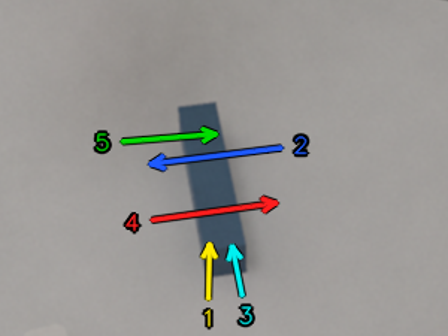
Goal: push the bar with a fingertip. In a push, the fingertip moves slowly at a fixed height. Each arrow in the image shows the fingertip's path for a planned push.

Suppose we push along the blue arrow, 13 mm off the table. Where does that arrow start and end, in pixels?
From (280, 147) to (151, 163)

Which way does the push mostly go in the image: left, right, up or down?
left

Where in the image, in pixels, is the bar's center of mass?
(211, 186)

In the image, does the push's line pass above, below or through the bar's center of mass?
Above it

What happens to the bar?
It slides, and turns counterclockwise by about 50° (seen from above).
